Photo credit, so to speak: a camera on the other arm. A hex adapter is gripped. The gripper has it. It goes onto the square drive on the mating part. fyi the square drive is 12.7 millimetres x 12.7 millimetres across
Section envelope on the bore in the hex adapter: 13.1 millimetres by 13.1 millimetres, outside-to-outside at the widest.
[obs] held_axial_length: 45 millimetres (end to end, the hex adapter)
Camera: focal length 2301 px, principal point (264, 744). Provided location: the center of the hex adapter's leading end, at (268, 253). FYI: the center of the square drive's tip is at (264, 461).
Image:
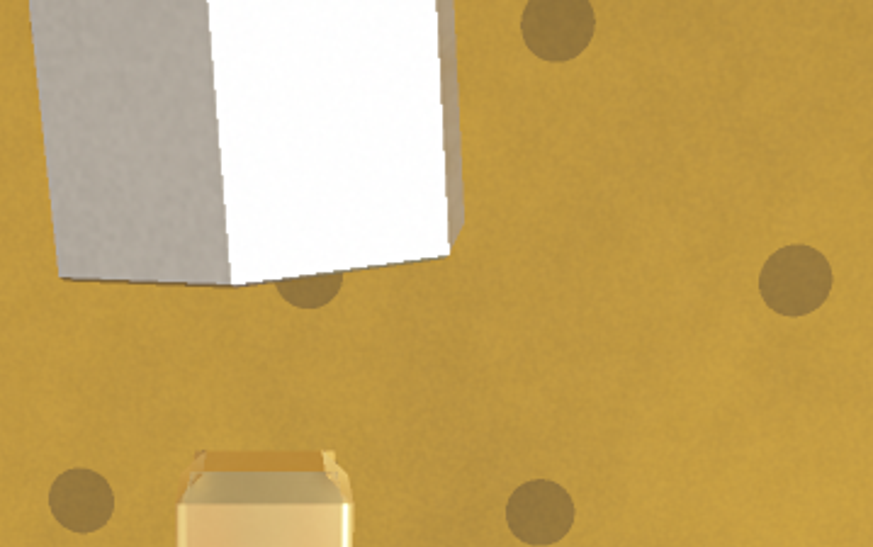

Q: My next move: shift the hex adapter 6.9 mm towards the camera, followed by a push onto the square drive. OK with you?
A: Not yet. That move goes the wrong way. Tilt the hex adapter's tail end 5° right and 3° away from the camera, pivoting on its leading end. Roll it 9° counterclockwise, as seen from its tail end. Move the hex adapter 6.9 mm away from the camera. Then guide it straight on.
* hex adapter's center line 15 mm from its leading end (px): (250, 24)
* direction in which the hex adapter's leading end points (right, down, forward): [0.08, 0.94, 0.34]
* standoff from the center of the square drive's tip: 15.5 mm
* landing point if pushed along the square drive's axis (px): (268, 478)
